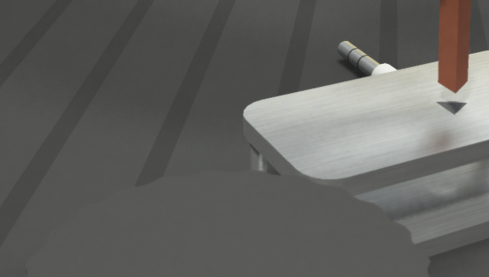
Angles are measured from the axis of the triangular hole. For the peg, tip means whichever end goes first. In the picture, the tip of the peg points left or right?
right
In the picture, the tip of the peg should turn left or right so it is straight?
left
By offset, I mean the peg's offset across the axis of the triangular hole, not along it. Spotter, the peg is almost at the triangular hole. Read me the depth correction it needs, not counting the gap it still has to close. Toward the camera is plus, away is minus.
-3 mm
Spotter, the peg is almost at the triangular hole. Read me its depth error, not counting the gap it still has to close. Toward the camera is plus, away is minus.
+3 mm
